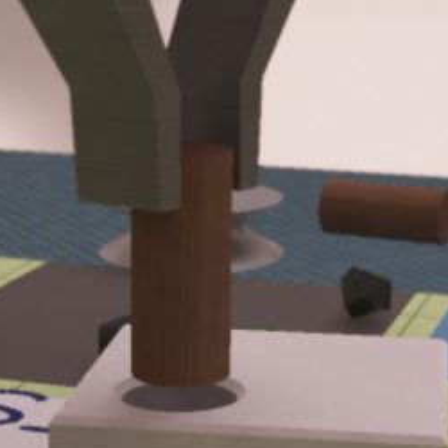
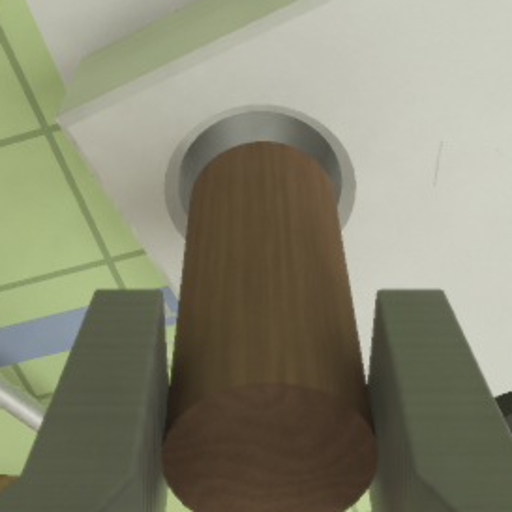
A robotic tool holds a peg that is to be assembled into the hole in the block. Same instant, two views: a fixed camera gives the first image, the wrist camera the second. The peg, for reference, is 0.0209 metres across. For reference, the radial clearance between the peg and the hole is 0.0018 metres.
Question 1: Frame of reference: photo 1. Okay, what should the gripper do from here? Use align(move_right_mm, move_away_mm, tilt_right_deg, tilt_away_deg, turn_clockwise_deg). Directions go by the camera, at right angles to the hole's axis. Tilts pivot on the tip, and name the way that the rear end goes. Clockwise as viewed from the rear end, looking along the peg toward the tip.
align(-0.3, -0.2, 0, 0, 0)
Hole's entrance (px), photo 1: (179, 390)
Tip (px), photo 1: (180, 372)
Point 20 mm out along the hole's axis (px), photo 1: (179, 298)
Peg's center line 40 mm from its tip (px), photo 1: (181, 185)
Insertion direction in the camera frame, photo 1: [-0.01, 0.98, 0.20]
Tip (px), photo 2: (262, 207)
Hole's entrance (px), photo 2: (260, 192)
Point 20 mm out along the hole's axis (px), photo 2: (261, 272)
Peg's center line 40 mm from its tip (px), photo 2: (268, 408)
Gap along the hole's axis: 3.9 mm
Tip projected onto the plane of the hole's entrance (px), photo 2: (262, 193)
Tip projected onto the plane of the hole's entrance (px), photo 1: (180, 389)
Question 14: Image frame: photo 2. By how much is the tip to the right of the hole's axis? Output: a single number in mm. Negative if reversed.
0.3
